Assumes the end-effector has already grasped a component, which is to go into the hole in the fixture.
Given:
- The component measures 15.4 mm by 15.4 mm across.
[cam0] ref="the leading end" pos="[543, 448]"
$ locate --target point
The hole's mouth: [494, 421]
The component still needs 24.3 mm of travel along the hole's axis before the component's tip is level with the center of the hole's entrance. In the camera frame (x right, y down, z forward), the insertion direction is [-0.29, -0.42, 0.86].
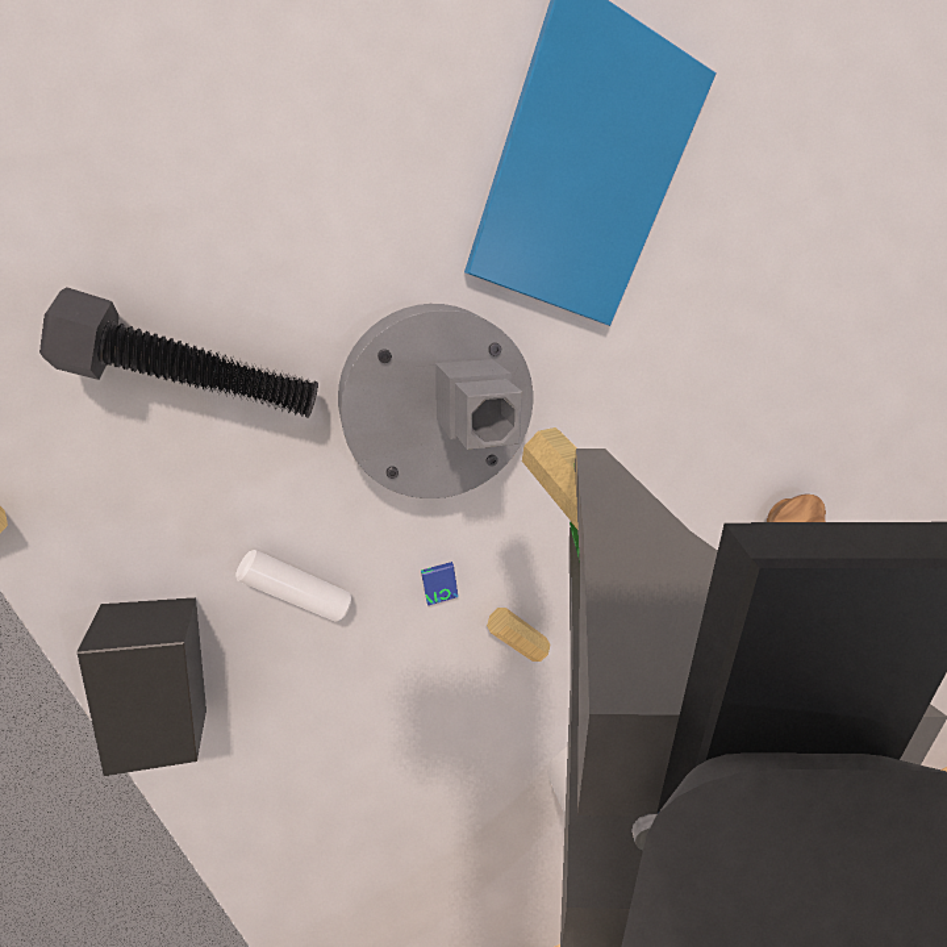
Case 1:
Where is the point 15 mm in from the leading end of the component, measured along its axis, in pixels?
[568, 476]

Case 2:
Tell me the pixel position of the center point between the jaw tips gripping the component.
[585, 494]

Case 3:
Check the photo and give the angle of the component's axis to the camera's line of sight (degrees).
49 degrees

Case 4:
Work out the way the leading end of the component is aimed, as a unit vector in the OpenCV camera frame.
[-0.41, -0.59, 0.70]

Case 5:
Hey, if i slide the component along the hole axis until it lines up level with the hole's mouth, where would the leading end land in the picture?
[516, 422]

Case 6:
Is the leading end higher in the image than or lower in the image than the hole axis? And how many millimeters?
lower, 2 mm

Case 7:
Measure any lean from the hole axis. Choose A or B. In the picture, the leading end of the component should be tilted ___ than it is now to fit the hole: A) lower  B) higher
A
